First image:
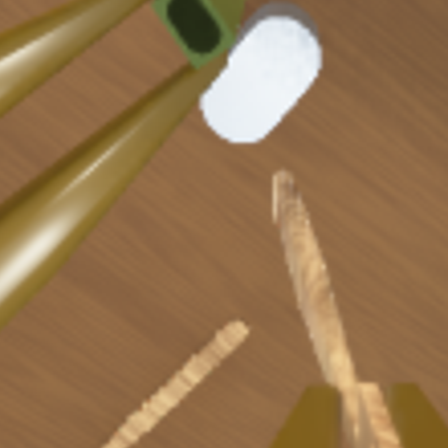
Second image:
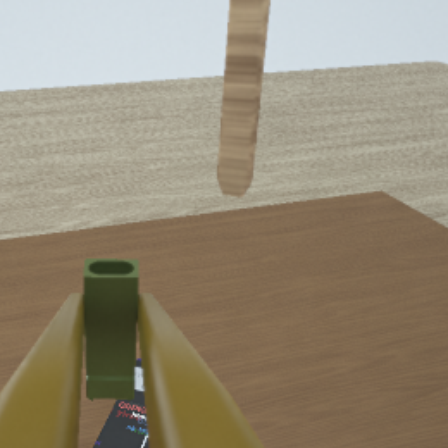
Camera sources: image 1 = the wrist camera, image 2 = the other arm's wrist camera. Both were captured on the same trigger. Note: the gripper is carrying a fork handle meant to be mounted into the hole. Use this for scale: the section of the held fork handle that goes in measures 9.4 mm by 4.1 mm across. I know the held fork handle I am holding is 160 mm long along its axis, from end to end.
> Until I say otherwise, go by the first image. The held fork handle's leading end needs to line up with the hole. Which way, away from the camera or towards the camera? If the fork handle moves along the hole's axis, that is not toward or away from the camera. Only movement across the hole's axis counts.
towards
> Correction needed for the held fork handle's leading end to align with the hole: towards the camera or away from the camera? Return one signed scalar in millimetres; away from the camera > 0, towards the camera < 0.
-21.9
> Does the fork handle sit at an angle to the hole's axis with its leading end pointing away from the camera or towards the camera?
away
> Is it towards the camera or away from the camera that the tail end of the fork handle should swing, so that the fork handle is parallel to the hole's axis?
away
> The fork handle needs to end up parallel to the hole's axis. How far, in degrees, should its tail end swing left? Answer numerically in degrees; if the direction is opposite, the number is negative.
+5
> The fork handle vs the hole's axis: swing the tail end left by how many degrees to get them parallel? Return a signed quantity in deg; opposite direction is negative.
+5
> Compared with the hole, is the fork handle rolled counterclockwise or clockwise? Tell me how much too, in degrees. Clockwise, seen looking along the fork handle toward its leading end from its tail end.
33° clockwise
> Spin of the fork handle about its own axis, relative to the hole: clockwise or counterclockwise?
clockwise
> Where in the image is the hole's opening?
(194, 23)
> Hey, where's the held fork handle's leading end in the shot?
(281, 189)
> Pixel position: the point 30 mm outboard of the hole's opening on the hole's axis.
(180, 62)
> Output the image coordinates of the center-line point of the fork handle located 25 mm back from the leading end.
(292, 224)
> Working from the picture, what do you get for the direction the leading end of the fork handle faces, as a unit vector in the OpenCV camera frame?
[-0.08, -0.42, 0.91]
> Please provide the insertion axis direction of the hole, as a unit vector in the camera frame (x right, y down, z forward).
[0.02, -0.50, 0.87]
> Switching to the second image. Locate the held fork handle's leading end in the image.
(233, 194)
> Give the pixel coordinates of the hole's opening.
(111, 267)
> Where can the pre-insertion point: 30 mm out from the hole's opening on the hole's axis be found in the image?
(111, 165)
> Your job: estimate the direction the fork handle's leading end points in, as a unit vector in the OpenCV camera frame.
[0.02, 0.89, 0.45]
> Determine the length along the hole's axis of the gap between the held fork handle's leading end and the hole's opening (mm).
22.3
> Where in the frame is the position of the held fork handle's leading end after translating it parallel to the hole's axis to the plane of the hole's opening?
(223, 268)
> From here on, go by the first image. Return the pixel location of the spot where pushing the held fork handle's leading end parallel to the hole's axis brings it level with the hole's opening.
(284, 152)
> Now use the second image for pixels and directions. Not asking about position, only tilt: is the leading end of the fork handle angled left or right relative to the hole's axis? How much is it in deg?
2° right
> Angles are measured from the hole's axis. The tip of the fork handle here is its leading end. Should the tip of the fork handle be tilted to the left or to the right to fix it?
The tip should be tilted to the left.
